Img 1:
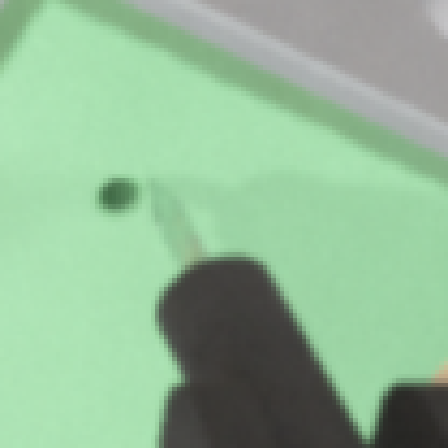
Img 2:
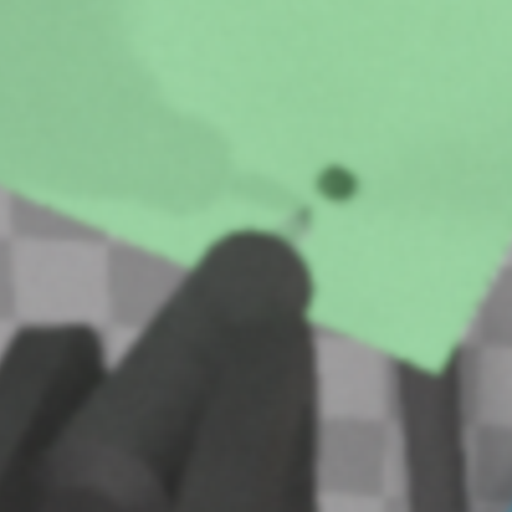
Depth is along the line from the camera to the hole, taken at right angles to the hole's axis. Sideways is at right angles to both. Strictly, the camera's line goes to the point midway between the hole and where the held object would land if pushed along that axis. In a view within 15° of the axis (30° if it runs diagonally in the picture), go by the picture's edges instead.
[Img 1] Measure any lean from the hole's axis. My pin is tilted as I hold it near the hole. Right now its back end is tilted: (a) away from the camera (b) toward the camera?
a
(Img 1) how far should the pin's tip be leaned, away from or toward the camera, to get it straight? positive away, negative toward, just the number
+6°
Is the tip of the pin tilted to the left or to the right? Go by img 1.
The tip is tilted to the left.
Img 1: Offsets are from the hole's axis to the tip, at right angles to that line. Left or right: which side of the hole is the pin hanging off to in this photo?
right
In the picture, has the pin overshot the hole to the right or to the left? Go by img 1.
It has overshot to the right.
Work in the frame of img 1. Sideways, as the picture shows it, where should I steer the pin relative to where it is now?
Further left
